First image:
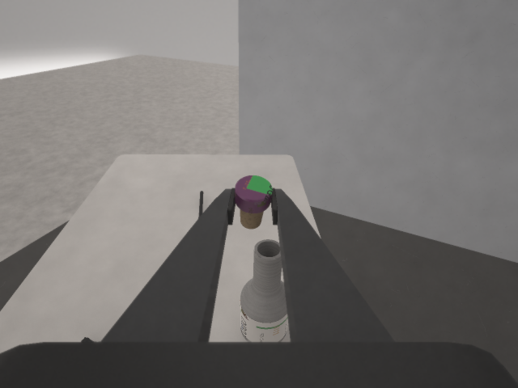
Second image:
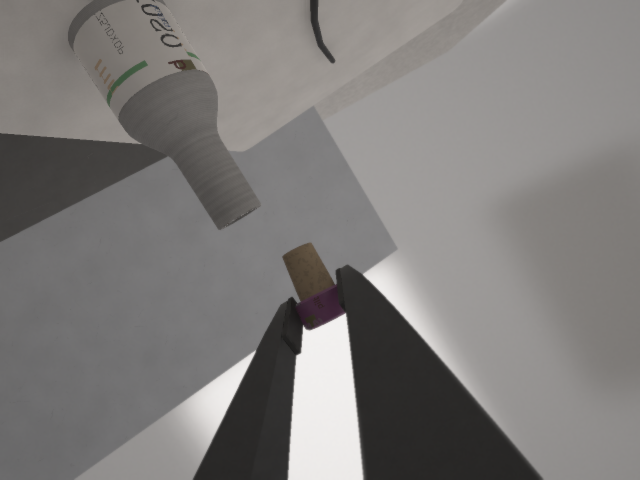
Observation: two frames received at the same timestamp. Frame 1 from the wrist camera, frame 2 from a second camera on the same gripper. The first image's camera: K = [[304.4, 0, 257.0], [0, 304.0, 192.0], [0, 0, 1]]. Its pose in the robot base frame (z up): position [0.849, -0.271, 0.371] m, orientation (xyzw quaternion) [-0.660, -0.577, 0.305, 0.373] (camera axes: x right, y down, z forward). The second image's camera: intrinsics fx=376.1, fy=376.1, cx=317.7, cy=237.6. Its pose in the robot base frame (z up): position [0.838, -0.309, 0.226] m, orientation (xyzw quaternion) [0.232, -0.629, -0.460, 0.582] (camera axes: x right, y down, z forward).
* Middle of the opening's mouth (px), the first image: x=268, y=248
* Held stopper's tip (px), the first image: x=250, y=220
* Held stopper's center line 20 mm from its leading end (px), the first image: x=252, y=201
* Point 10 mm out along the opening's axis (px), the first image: x=269, y=238
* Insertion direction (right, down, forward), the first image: [-0.03, 0.84, 0.54]
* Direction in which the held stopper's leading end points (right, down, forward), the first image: [-0.07, 0.68, 0.73]
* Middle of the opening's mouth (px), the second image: x=240, y=217
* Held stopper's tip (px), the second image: x=296, y=249
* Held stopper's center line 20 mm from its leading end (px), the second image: x=316, y=291
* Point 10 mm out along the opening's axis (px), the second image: x=253, y=237
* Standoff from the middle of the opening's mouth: 25 mm
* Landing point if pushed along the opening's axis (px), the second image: x=266, y=201
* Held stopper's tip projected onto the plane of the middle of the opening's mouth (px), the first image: x=250, y=247

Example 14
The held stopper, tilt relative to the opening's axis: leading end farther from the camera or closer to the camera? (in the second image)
Farther

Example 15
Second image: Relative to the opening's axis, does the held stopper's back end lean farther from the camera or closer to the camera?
Closer

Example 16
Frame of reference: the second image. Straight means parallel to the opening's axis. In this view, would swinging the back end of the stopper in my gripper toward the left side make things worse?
Yes

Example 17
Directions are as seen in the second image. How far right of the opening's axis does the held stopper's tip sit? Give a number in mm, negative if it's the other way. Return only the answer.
13

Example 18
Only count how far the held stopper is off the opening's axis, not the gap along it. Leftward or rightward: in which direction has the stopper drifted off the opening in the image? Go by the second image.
Rightward
